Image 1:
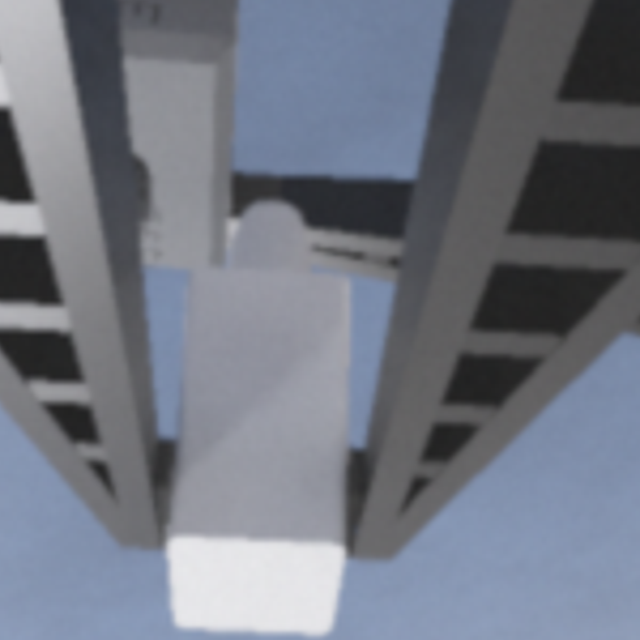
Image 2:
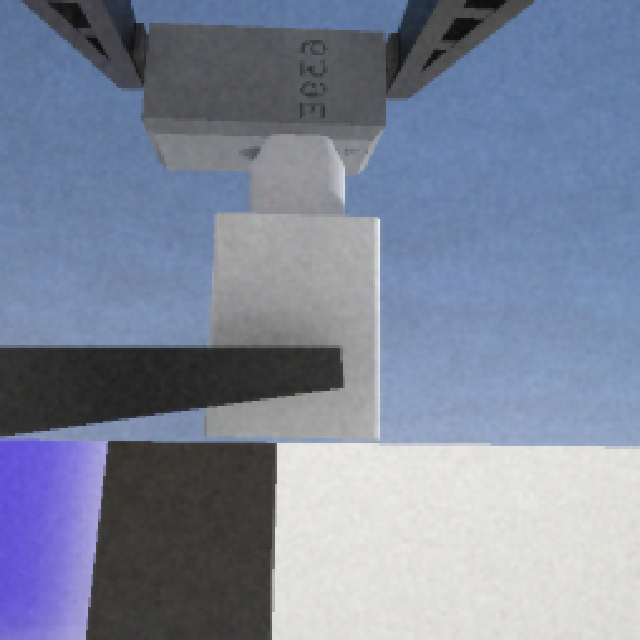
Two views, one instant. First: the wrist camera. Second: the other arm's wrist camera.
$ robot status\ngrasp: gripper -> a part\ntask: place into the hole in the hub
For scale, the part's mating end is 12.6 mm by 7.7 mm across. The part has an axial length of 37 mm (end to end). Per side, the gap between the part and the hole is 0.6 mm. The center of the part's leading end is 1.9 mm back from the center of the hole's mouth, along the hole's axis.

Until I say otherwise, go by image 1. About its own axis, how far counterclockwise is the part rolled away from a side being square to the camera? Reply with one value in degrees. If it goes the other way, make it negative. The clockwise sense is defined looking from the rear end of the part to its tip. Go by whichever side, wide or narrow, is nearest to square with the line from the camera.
0
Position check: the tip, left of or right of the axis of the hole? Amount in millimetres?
16.1 mm right
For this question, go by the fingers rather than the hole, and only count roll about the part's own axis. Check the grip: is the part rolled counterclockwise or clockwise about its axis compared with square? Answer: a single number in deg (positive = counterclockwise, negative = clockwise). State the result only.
0
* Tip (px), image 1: (271, 228)
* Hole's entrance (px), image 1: (103, 190)
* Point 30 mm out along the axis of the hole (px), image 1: (75, 475)
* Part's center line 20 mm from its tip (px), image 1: (263, 412)
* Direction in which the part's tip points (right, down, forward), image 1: [0.02, -0.92, 0.40]
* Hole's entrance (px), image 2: (284, 155)
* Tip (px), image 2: (298, 139)
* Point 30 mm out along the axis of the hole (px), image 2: (278, 361)
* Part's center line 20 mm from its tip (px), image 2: (295, 291)
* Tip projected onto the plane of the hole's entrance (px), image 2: (298, 126)
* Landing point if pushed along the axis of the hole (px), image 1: (272, 212)
